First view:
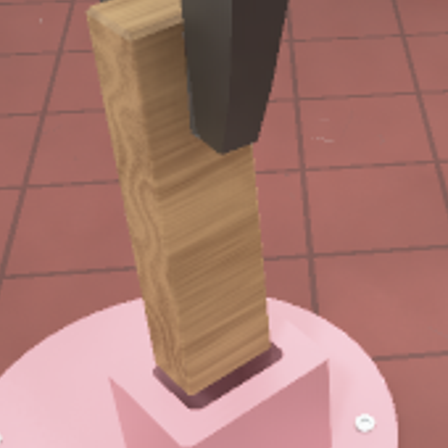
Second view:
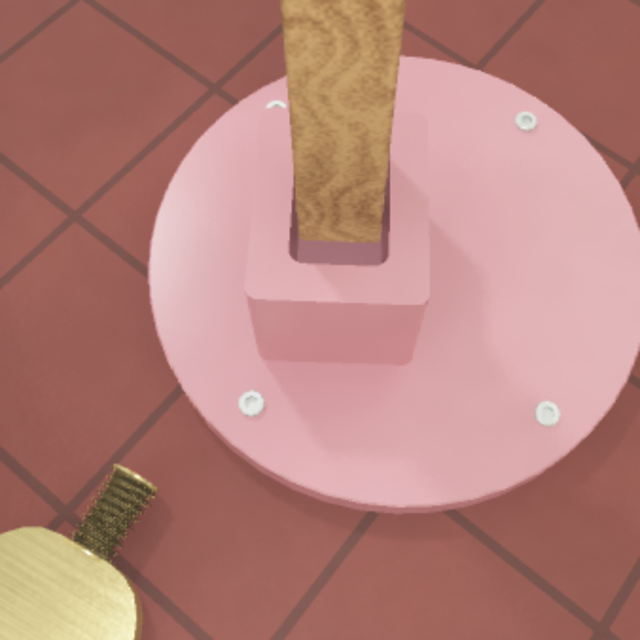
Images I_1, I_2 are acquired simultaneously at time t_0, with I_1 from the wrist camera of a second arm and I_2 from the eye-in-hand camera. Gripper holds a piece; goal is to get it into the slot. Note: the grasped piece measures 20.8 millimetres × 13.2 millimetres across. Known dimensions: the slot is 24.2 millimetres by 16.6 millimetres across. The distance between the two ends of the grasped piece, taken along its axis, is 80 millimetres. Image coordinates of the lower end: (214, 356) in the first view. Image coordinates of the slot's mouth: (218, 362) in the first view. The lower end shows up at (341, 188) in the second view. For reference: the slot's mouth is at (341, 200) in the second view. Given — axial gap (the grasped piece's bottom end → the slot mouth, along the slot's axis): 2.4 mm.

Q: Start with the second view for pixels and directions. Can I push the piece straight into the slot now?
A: Yes. It's lined up and straight, so guide it straight in.
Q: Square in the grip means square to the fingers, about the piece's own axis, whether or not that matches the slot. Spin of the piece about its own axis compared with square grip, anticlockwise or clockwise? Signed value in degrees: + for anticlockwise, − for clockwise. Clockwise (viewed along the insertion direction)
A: 4
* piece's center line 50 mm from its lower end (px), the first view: (185, 158)
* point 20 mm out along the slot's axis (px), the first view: (208, 291)
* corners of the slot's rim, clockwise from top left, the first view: (147, 370), (241, 316), (288, 355), (193, 414)
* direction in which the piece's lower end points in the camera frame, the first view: [-0.01, 0.76, 0.65]
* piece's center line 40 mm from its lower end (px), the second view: (344, 22)
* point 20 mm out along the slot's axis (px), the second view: (343, 132)
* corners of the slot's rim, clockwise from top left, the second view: (296, 139), (390, 143), (389, 266), (287, 262)
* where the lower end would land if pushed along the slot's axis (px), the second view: (341, 196)
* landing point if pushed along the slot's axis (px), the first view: (215, 364)
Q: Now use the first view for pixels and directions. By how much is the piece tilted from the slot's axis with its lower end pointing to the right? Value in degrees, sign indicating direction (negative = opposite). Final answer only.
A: 0
